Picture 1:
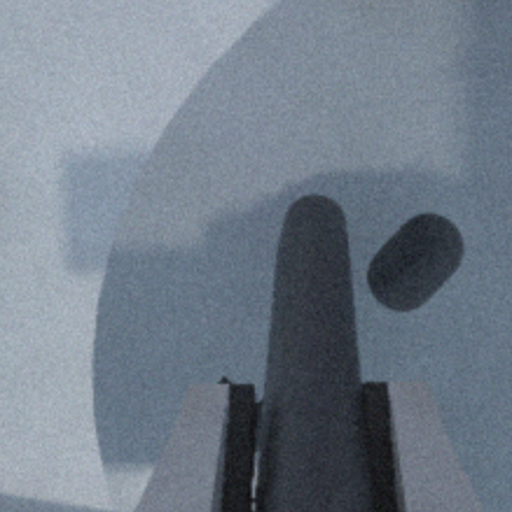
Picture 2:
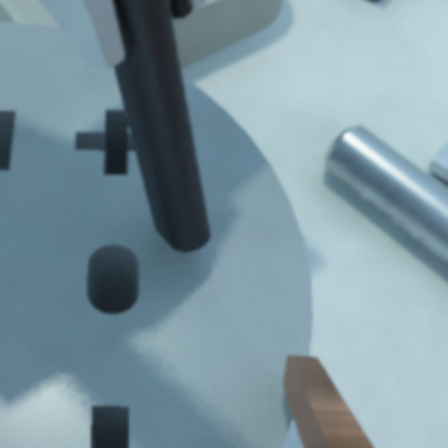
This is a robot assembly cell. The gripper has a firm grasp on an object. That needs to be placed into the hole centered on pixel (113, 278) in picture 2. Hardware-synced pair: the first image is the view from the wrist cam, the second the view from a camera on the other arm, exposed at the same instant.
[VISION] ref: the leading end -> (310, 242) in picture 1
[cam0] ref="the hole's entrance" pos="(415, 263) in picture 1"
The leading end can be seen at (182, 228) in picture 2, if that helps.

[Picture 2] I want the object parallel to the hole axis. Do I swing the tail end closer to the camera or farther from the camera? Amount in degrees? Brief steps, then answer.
If it were straight, the object would be seen about 32° from end-on
It's seen about 46° from end-on
Its tail end leans 46 - 32 = 14° farther from the camera, so its leading end points closer to the camera
=> closer, 14°
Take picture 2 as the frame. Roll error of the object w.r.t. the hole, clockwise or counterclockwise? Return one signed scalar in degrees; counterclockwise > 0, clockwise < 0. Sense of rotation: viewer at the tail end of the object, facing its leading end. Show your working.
Across its leading end, its midline runs from (163, 238) to (200, 219)
Matched to the hole, that would run from (160, 231) to (203, 225)
So it's rolled about 29° counterclockwise
=> 29
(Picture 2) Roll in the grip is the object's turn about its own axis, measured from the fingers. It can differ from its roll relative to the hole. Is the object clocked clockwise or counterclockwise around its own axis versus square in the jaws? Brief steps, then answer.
Across its leading end, its midline runs from (163, 238) to (200, 219)
Square in the fingers, that would run from (166, 241) to (197, 216)
So it's rolled about 15° clockwise
=> clockwise
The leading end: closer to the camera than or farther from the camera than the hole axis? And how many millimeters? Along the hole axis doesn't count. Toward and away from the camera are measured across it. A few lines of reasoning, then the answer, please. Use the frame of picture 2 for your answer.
Leading end at (182, 228), hole at (113, 278)
Gap along the axis ≈ 6.4 mm
Pushed straight in, it lands at (179, 244)
Its miss has a component of 39.5 px farther from the camera
Scale that way ≈ 4.14 px/mm
Offset = 39.5 / 4.14 = 9.5 mm
=> farther, 9.5 mm
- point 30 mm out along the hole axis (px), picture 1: (445, 283)
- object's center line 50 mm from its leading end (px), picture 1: (310, 451)
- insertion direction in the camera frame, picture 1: [-0.02, -0.26, 0.96]
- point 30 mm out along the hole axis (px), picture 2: (113, 196)
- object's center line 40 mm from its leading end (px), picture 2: (144, 57)
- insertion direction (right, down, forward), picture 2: [0.00, 0.48, 0.88]
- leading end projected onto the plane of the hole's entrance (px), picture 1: (311, 240)
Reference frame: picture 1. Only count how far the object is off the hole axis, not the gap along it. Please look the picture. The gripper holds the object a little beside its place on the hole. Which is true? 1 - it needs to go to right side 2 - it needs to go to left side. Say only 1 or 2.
1
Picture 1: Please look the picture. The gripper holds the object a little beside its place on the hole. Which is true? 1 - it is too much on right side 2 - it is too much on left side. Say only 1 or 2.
2
